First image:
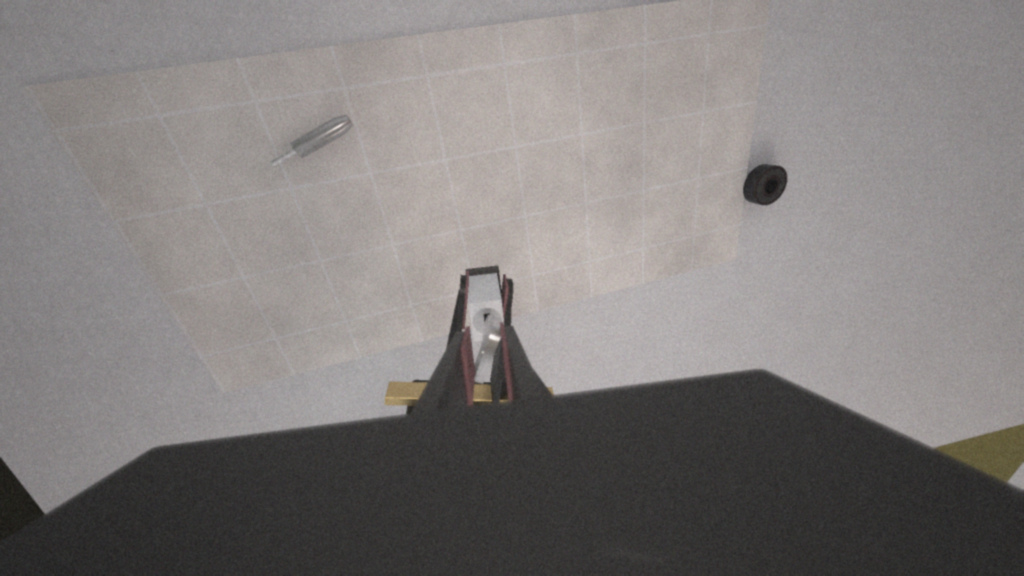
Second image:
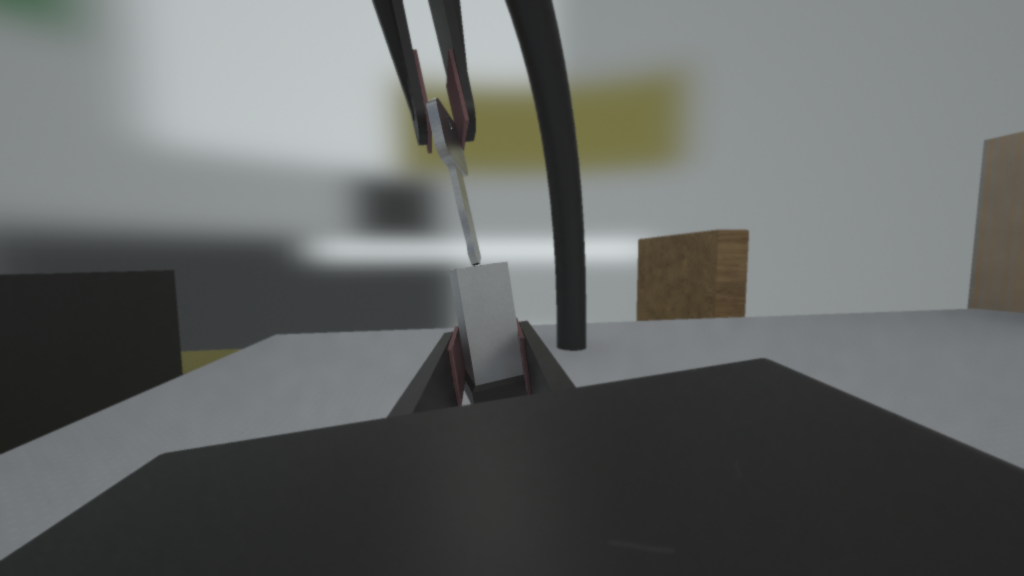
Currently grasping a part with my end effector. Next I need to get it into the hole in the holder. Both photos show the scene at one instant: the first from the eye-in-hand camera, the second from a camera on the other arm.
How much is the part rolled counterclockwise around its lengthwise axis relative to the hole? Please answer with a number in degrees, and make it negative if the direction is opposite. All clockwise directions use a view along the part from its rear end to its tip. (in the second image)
-26

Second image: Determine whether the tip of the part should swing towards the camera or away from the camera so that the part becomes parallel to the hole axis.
Away

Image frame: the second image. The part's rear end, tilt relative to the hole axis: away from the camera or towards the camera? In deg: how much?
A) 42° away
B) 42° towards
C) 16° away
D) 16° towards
C

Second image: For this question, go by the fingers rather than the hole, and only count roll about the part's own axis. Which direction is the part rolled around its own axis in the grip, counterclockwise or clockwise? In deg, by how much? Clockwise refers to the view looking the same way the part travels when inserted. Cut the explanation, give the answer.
Clockwise, 26°

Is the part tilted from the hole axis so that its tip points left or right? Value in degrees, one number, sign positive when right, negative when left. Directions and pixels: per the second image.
3
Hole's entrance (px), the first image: (487, 321)
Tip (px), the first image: (487, 321)
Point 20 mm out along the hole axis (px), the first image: (489, 344)
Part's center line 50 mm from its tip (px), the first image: (487, 356)
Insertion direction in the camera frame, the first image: [-0.11, -0.41, 0.91]
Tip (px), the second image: (475, 264)
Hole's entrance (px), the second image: (476, 266)
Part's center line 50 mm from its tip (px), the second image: (443, 117)
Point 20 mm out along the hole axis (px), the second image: (465, 198)
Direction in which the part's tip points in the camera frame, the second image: [0.23, 0.96, -0.17]
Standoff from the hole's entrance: 1 mm
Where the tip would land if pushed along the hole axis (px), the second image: (476, 266)
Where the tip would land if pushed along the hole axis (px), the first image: (487, 321)

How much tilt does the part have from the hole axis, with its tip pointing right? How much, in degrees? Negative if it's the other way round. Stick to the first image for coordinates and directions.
1
